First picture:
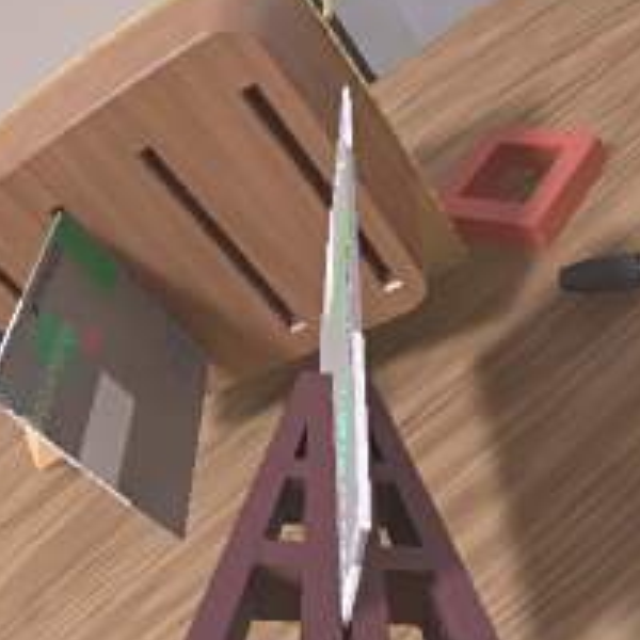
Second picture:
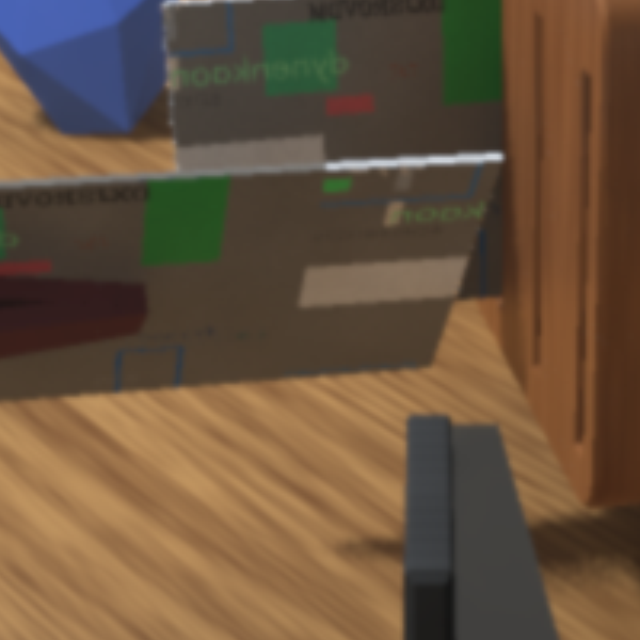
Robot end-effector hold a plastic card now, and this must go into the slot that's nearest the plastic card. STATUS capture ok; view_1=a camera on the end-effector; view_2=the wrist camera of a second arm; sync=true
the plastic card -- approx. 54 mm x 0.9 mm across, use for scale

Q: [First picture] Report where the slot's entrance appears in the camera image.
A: (327, 195)

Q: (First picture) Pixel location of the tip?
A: (332, 225)

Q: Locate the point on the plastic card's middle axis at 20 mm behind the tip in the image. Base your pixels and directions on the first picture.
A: (333, 290)

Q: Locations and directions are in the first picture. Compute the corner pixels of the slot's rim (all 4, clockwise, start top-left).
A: (242, 93), (255, 86), (398, 283), (385, 288)

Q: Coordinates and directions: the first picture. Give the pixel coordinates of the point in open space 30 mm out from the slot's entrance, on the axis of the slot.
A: (325, 290)

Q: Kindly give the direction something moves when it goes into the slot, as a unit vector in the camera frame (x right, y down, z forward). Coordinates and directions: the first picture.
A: [0.02, -0.76, 0.65]

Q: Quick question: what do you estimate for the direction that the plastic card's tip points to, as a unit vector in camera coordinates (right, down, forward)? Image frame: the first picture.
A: [0.01, -0.72, 0.69]

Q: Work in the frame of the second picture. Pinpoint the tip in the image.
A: (464, 270)

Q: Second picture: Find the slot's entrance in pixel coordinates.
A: (582, 271)

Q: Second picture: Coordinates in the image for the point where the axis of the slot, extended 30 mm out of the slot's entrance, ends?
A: (367, 293)

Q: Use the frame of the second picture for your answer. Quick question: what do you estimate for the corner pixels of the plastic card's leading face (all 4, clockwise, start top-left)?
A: (500, 159), (501, 165), (433, 363), (432, 358)

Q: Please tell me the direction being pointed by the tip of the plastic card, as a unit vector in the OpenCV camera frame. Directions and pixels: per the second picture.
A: [0.97, -0.08, 0.22]

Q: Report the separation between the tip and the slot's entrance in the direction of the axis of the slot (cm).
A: 1.74

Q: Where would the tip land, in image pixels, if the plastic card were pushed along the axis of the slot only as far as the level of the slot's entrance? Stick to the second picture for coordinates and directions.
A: (589, 257)

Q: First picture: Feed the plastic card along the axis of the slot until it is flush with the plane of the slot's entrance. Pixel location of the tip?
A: (333, 174)

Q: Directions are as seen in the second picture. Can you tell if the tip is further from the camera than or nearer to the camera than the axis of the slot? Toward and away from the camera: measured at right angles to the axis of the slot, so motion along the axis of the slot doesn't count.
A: Nearer

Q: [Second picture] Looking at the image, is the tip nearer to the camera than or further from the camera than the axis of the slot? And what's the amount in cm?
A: 0.48 cm nearer

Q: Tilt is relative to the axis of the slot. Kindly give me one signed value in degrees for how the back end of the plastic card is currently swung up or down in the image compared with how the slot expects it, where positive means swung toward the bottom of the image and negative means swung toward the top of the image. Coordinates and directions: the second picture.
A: -2°

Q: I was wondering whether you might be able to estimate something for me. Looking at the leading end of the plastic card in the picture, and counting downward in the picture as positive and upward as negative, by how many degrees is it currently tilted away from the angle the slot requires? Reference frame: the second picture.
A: +2°

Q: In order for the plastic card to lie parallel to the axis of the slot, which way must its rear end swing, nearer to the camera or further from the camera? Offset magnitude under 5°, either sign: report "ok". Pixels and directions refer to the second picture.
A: ok

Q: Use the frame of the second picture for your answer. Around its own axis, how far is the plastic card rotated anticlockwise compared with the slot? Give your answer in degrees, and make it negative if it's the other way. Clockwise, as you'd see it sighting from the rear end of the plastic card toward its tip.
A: -35
